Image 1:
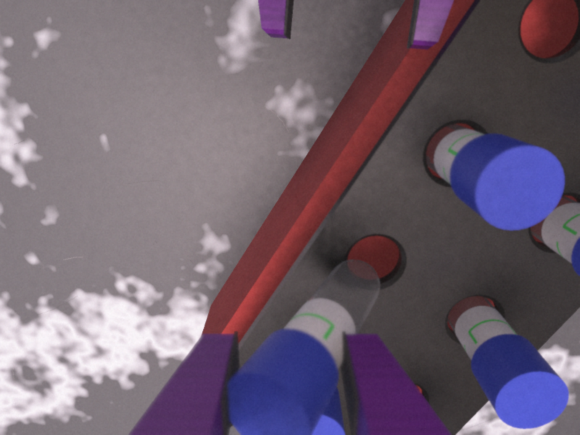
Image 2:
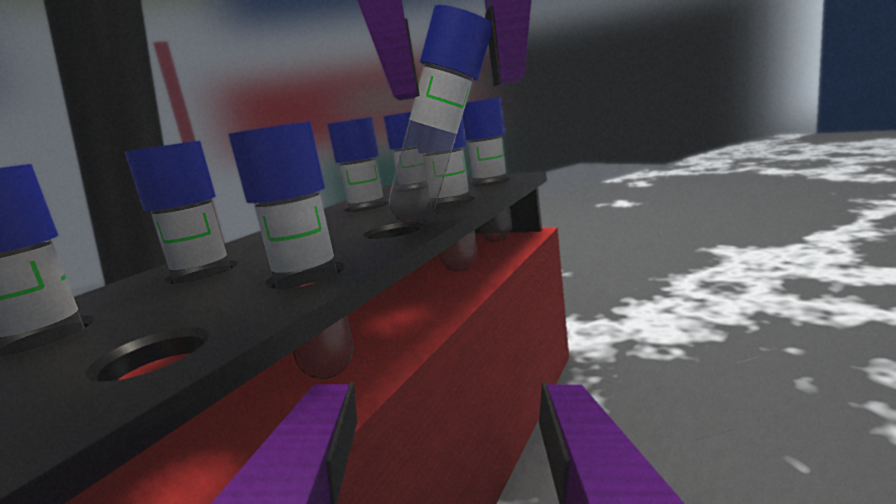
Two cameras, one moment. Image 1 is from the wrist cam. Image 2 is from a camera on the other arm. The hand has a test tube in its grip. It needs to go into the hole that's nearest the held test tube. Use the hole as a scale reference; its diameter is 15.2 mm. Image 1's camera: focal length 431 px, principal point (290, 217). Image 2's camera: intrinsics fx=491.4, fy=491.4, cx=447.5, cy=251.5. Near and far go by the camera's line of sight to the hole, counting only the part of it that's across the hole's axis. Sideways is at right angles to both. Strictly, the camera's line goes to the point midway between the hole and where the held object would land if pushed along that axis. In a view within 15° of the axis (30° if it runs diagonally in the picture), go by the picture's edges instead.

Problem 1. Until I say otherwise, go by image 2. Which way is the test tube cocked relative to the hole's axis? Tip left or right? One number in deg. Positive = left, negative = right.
25
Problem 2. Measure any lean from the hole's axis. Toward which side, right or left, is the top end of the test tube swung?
right
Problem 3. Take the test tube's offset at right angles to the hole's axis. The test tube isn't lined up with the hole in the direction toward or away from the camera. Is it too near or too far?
Too far
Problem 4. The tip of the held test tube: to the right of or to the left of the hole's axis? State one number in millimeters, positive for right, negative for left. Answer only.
4
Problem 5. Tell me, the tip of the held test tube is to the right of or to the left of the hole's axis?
right
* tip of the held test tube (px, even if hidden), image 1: (361, 274)
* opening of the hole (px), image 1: (375, 262)
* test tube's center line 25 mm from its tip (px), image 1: (330, 319)
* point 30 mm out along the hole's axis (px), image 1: (401, 324)
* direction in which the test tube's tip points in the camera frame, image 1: [0.42, -0.30, 0.86]
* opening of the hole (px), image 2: (393, 230)
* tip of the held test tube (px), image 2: (406, 222)
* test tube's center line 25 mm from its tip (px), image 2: (430, 137)
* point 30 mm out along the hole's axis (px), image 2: (373, 121)
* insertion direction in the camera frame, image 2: [0.15, 0.95, 0.27]
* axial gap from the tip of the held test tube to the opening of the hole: 1 mm
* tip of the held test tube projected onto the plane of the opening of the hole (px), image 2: (407, 225)
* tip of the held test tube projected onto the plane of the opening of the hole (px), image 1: (360, 273)
